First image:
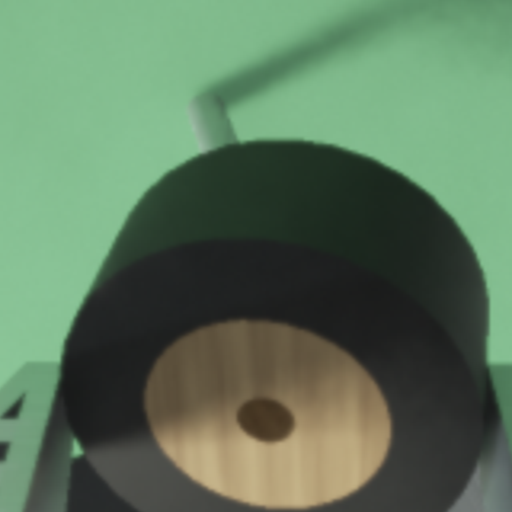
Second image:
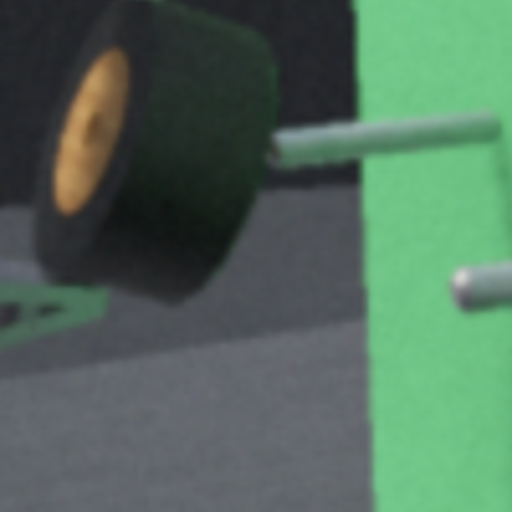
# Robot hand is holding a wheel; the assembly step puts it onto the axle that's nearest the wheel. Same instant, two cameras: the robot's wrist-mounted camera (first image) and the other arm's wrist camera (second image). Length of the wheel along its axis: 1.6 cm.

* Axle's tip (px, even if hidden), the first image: (263, 260)
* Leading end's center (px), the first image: (298, 304)
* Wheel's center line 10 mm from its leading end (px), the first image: (279, 372)
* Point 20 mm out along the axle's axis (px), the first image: (319, 406)
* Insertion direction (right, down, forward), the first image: [-0.26, -0.73, 0.63]
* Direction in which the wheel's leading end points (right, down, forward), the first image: [0.16, -0.69, 0.71]
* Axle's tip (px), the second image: (269, 150)
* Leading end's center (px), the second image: (211, 169)
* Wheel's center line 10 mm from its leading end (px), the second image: (137, 145)
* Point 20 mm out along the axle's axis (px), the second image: (109, 167)
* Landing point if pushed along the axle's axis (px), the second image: (270, 162)
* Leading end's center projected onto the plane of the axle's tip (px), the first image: (278, 254)

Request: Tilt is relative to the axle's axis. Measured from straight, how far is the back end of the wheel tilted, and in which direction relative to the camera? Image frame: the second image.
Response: 10.1°, toward the camera

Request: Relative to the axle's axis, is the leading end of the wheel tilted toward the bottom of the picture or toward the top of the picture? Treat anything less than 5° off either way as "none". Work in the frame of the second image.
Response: Down

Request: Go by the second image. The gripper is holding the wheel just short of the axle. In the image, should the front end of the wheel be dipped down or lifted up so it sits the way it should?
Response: up

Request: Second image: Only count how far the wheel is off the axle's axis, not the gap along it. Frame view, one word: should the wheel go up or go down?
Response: up

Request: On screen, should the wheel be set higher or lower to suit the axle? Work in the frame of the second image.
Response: higher
